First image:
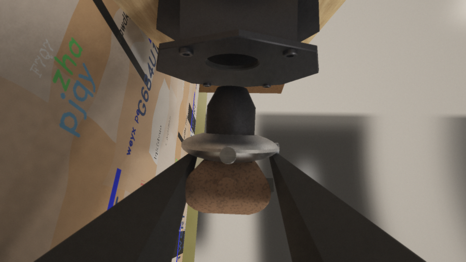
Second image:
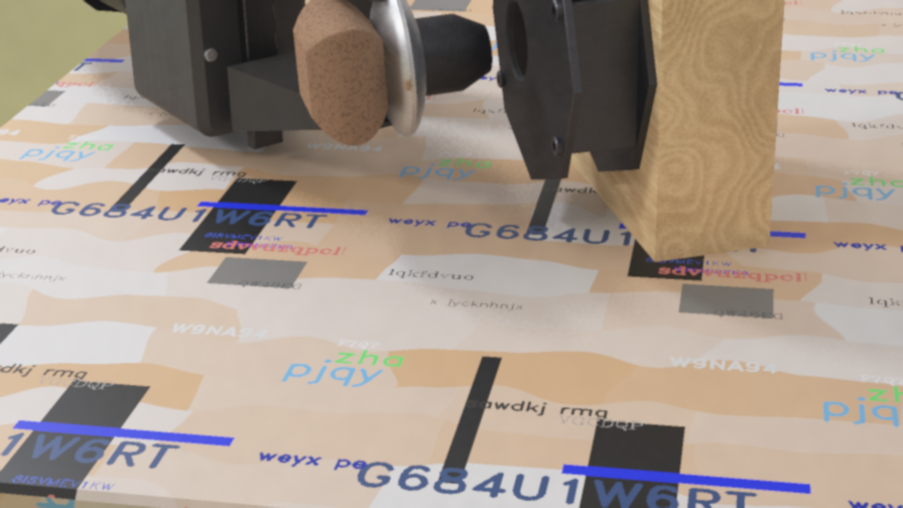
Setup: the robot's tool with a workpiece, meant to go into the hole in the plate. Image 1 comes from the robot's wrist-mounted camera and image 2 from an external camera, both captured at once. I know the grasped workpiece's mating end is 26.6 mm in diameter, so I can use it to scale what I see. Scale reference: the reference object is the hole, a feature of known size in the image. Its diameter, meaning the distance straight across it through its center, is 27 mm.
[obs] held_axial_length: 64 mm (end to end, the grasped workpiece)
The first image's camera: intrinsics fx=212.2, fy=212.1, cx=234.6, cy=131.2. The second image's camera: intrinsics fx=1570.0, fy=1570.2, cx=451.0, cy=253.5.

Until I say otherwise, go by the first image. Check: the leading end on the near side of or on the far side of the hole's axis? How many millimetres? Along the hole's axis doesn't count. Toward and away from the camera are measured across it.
far side, 5.4 mm

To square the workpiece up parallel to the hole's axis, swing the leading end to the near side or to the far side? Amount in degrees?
far side, 0.3 degrees
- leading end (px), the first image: (232, 88)
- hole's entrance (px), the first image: (232, 63)
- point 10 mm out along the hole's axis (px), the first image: (232, 82)
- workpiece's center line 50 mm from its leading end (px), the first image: (228, 179)
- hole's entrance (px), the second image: (516, 40)
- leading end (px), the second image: (486, 48)
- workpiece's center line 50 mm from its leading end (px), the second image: (343, 67)
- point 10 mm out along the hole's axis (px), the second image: (488, 43)
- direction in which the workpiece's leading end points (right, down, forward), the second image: [0.97, -0.16, 0.19]
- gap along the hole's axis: 12.2 mm
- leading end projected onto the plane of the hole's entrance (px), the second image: (520, 44)
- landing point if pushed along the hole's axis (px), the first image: (232, 66)

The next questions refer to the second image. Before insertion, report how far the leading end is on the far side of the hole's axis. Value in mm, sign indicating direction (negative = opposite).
-5.1

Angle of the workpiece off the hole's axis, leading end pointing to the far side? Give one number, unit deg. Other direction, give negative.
-0.3

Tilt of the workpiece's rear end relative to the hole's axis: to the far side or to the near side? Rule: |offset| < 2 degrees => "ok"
ok

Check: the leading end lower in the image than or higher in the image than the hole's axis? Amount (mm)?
lower, 1.7 mm

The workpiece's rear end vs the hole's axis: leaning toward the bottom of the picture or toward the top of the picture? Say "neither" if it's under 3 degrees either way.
neither

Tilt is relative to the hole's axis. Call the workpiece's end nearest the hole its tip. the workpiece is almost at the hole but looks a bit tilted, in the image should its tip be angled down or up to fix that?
its tip should be angled down.
